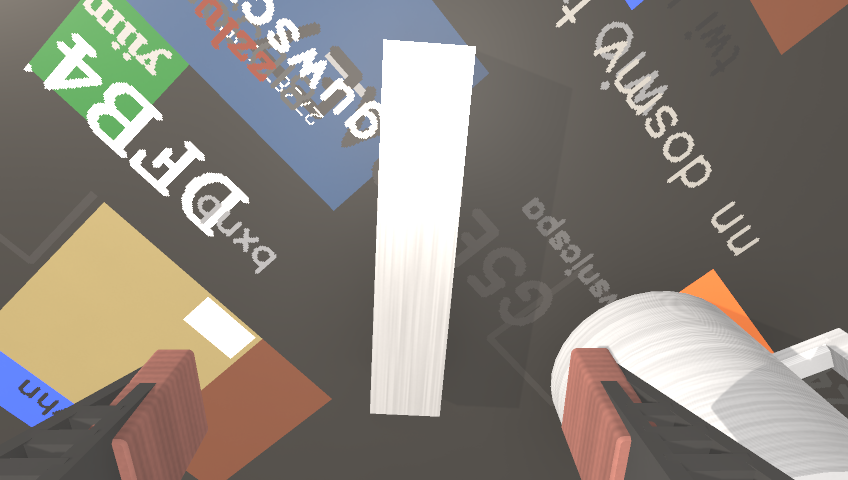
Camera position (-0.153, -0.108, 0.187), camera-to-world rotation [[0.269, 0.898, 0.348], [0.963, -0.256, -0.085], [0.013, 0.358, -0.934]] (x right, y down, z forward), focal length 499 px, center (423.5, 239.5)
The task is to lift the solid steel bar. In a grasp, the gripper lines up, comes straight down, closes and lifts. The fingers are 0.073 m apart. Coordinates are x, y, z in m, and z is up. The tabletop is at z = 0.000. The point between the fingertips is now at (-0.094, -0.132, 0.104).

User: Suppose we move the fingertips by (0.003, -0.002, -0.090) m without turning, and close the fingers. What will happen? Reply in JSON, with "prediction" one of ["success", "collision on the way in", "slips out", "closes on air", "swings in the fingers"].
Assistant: {"prediction": "success"}

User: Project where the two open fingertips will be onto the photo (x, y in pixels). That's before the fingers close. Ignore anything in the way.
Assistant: (297, 244) and (494, 244)

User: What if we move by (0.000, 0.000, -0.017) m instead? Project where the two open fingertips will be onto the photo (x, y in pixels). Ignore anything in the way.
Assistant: (231, 345) and (545, 344)
